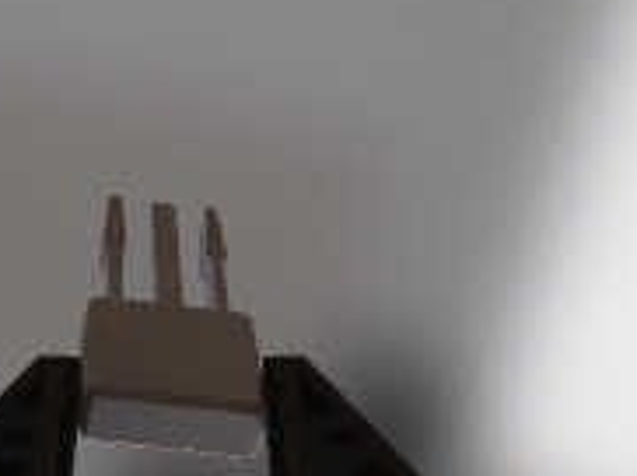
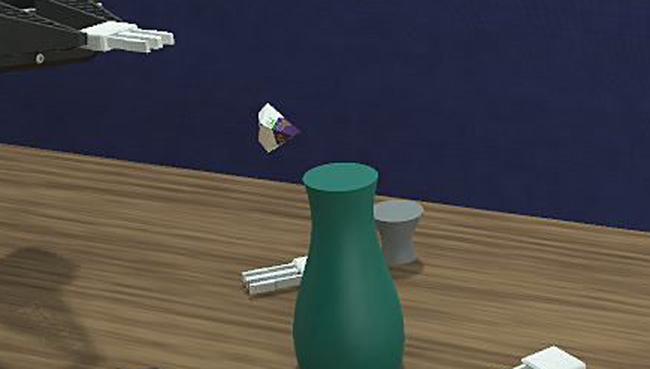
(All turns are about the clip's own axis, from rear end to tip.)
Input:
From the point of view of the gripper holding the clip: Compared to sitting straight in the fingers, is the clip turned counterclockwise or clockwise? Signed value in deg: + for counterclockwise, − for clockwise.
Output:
-10
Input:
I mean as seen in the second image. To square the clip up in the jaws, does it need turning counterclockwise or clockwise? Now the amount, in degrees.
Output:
Clockwise, 10°
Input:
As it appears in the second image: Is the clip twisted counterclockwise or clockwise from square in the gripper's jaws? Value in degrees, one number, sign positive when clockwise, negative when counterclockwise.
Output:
-10
